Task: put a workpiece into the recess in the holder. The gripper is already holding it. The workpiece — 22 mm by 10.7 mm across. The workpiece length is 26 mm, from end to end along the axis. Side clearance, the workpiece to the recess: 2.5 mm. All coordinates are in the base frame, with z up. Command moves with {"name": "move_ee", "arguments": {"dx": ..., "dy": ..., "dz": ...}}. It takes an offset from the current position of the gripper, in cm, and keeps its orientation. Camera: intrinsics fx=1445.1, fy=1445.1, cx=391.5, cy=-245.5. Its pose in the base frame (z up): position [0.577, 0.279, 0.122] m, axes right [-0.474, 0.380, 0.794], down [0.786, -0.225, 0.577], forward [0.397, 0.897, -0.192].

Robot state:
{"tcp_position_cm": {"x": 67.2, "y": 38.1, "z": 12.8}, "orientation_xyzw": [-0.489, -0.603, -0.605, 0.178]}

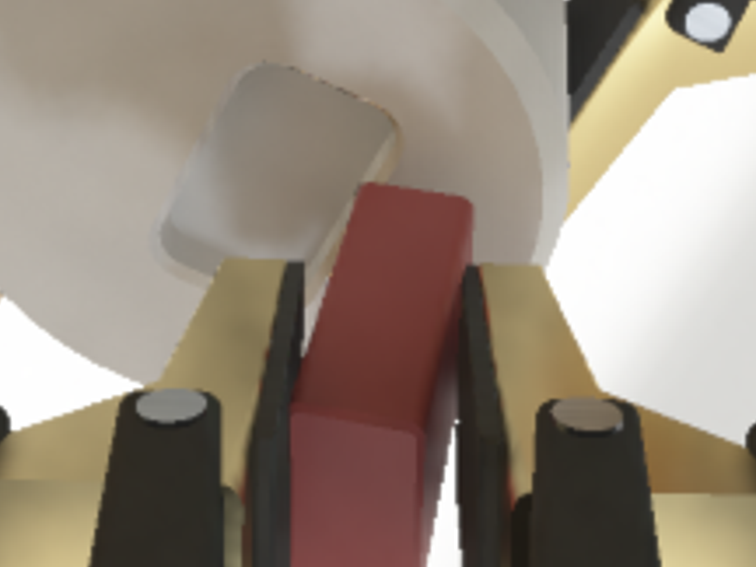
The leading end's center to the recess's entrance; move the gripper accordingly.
{"name": "move_ee", "arguments": {"dx": 0.2, "dy": -0.1, "dz": -1.5}}
